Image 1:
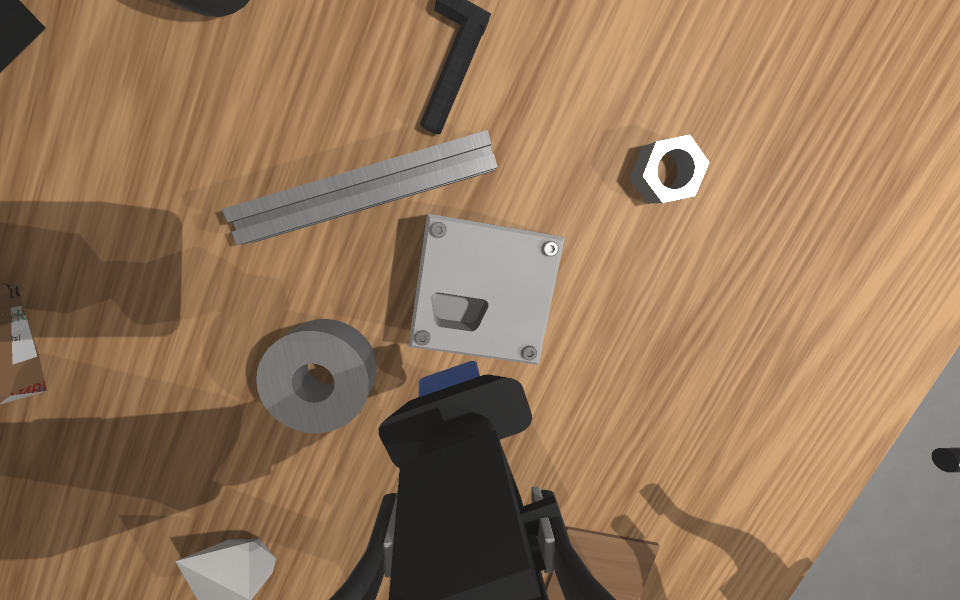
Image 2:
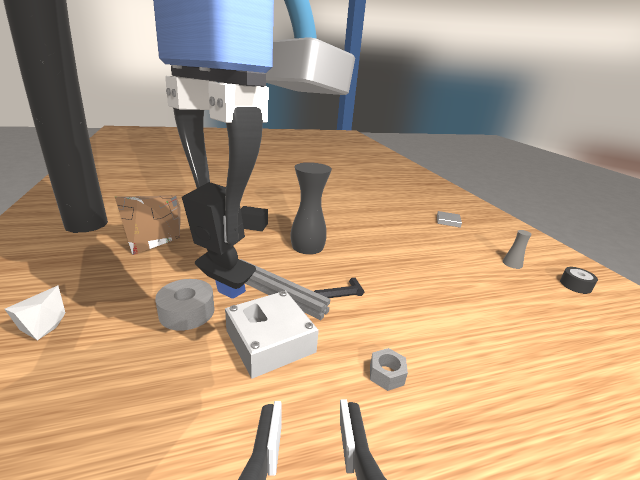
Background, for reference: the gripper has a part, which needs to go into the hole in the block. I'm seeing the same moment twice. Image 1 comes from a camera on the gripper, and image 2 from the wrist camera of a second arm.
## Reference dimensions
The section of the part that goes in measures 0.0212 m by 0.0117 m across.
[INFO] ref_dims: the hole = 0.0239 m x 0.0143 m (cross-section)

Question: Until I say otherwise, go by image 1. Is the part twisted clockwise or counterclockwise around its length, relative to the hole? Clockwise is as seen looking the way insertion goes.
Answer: Counterclockwise
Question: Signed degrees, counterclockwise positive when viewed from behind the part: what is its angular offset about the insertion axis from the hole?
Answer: +28
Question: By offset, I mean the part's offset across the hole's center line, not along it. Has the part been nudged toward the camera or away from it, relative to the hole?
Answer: Away from it
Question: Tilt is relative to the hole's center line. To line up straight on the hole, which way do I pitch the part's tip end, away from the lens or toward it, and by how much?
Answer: Away from the lens, 9°
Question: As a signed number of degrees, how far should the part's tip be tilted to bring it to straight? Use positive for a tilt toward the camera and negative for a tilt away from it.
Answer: -9°
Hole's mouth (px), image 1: [458, 312]
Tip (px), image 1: [452, 382]
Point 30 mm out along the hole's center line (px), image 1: [459, 332]
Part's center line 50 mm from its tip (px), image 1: [464, 492]
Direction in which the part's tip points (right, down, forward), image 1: [-0.12, -0.34, 0.93]
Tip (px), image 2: [230, 290]
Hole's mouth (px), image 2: [254, 313]
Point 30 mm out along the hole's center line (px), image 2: [253, 283]
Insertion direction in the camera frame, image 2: [-0.08, 0.88, 0.47]
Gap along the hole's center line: 28.8 mm
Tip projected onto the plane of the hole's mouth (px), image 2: [232, 320]
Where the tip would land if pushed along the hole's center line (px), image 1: [451, 354]
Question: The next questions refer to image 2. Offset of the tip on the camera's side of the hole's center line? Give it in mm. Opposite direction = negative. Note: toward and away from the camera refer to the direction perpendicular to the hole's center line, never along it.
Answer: 6.3
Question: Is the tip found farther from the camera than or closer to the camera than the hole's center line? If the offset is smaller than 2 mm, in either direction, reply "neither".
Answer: Closer
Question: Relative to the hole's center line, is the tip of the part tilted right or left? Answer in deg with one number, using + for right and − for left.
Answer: 6
